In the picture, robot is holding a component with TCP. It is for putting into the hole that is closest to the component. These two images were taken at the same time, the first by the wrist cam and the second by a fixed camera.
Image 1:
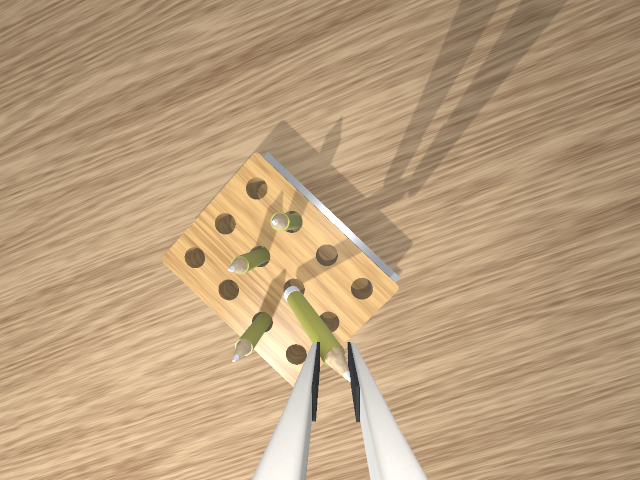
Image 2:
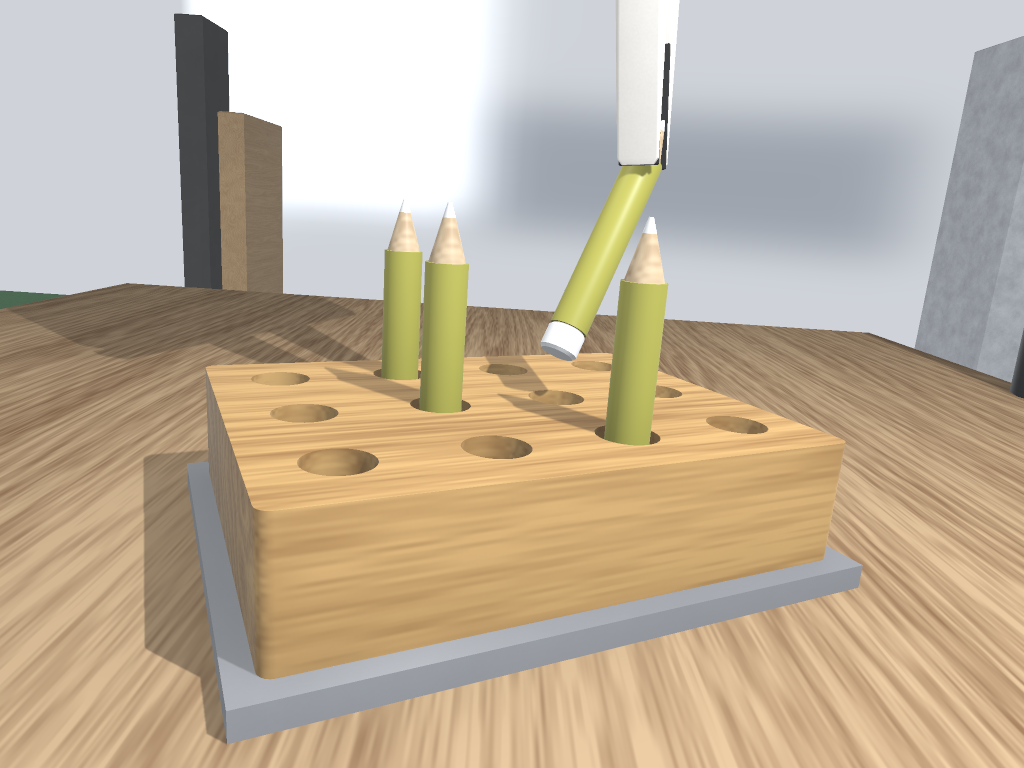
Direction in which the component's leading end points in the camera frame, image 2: [-0.42, 0.89, -0.16]
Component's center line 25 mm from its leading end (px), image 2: (587, 287)
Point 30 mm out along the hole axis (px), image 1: (287, 300)
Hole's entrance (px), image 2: (556, 397)
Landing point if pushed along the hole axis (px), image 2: (553, 396)
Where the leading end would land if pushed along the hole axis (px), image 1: (294, 288)
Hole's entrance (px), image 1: (294, 289)
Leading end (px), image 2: (556, 353)
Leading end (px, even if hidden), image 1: (291, 292)

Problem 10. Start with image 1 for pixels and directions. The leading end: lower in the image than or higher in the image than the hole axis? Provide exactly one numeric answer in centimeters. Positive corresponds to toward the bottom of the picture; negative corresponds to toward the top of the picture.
-0.1

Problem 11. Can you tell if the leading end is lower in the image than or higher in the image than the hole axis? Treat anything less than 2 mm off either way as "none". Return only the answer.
none
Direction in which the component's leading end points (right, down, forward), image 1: [-0.41, -0.26, 0.87]
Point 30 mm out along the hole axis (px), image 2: (563, 307)

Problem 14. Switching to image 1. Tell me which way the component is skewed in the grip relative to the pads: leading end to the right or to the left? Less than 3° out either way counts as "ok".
Left

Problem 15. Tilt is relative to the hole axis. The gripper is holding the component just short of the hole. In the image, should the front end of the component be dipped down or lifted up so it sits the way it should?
down

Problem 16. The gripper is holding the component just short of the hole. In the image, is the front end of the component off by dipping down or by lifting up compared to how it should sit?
up
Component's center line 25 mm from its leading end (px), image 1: (302, 309)

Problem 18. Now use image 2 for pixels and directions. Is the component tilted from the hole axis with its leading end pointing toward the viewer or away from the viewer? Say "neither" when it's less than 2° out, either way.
Toward

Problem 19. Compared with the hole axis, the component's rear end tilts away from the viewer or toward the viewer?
Away

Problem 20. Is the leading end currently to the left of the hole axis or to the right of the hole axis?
Left

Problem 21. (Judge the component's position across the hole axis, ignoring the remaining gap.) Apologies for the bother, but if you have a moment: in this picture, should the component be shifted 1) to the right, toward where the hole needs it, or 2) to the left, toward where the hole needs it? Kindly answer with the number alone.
1
